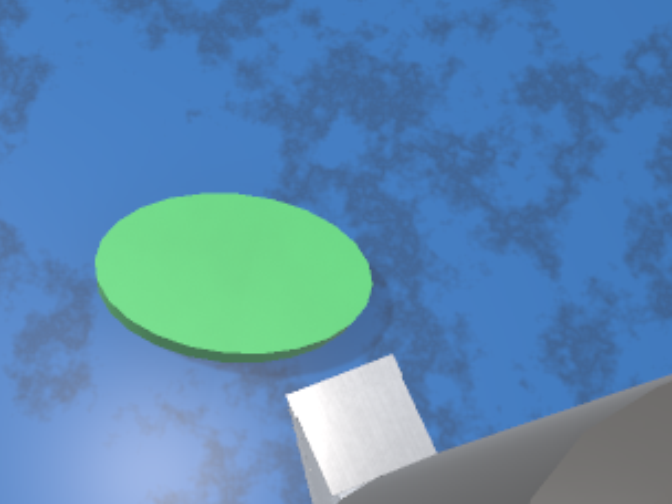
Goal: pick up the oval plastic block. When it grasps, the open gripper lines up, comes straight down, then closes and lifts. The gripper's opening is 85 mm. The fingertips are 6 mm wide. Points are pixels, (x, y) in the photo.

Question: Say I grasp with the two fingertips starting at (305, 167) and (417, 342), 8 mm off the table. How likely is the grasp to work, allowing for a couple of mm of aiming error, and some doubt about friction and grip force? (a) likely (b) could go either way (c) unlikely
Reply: c
